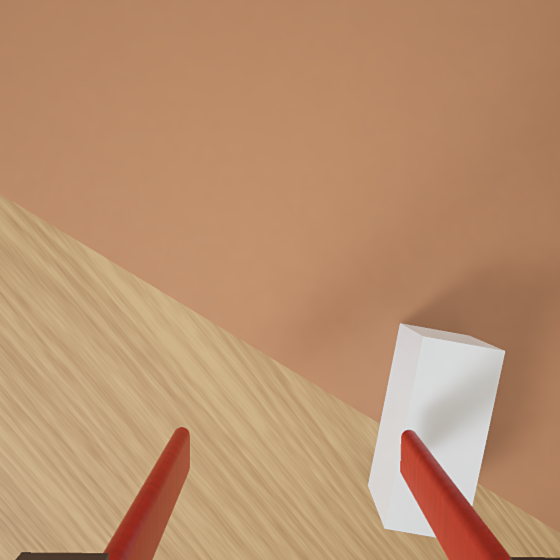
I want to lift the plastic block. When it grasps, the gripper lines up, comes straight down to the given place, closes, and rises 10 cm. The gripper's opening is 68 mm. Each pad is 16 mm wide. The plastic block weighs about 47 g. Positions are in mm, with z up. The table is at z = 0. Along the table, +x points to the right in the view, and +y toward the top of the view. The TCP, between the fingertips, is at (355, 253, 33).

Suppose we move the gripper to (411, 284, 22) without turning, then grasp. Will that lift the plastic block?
Yes.

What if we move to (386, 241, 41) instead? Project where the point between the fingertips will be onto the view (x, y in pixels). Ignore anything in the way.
(397, 501)

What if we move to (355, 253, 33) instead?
(294, 451)
